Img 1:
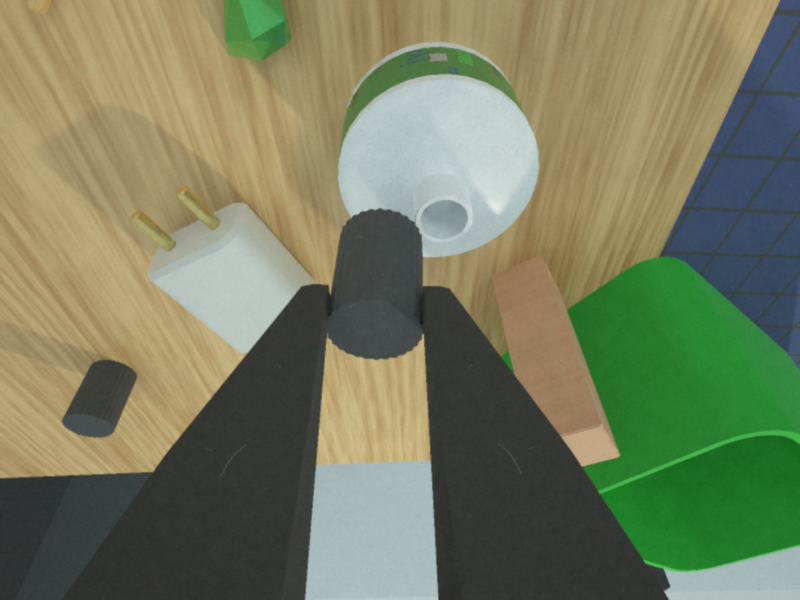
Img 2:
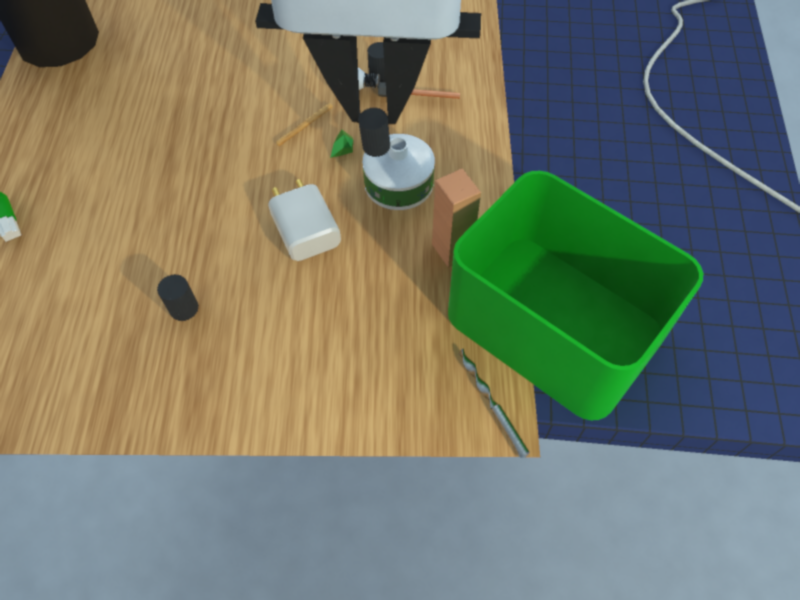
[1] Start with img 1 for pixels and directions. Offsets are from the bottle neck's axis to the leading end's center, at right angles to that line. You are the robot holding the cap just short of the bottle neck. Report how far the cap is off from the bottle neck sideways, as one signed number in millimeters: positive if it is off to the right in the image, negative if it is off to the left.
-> -15.8 mm

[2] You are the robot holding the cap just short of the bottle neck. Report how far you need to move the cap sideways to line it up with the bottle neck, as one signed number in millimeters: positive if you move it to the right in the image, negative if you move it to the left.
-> +15.8 mm

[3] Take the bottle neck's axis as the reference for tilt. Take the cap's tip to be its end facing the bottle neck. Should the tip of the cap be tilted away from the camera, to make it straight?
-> Yes

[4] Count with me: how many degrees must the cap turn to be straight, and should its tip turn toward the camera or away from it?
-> 2 degrees, away from the camera.

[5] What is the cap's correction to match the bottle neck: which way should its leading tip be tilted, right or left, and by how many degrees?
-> Left, 3 degrees

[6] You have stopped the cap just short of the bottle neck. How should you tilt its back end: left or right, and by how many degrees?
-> Right, 3°

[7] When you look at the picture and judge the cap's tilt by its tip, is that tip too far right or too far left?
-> The tip is too far right.

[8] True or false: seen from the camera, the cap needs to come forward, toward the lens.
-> True
